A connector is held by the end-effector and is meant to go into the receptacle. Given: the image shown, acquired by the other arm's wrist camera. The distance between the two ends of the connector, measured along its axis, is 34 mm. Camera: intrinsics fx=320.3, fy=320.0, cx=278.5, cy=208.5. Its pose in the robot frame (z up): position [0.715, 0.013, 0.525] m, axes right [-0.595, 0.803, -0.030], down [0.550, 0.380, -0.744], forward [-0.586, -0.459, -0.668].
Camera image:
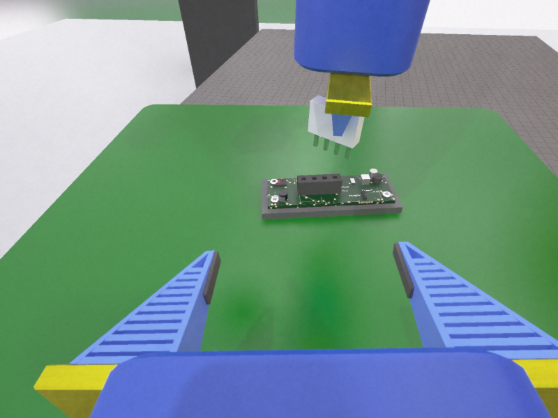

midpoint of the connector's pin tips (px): [330, 151]
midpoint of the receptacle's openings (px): [319, 177]
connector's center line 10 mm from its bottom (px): [332, 139]
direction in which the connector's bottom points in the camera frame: [0.00, 0.70, 0.72]
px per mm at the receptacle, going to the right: 1.3
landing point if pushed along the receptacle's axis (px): [327, 186]
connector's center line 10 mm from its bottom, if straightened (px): [331, 138]
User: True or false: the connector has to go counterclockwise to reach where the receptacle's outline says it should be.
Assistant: True.
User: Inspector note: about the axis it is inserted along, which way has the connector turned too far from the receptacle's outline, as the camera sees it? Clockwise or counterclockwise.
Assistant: clockwise
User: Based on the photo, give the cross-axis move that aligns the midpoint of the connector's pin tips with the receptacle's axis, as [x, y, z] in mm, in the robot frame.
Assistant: [-5.6, -10.4, 0.0]
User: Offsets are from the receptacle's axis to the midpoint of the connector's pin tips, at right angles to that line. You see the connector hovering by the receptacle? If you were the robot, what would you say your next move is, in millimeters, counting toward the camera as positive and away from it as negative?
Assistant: -10 mm
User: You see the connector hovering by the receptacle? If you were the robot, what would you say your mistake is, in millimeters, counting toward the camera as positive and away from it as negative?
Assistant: +10 mm
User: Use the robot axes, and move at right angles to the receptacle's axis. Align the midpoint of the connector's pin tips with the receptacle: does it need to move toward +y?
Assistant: no
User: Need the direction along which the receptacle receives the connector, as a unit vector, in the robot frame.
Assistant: [0.00, 0.00, -1.00]
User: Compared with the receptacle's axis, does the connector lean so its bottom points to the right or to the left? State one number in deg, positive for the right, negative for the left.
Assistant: -3
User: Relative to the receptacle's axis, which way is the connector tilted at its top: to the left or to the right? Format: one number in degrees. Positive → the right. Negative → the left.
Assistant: 3
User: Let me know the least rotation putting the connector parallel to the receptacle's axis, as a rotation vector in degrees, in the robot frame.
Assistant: [4, -2, 0]
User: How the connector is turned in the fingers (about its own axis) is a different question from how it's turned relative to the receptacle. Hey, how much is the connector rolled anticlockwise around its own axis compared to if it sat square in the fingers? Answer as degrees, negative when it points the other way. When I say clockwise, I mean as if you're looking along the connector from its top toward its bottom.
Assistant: -26
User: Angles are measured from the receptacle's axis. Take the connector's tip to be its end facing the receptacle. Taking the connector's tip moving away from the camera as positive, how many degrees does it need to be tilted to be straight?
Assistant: -4°
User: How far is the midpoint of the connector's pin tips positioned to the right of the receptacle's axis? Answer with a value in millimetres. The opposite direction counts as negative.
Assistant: 7
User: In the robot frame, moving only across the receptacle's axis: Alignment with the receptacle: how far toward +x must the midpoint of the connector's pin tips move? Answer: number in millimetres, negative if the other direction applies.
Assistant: -6
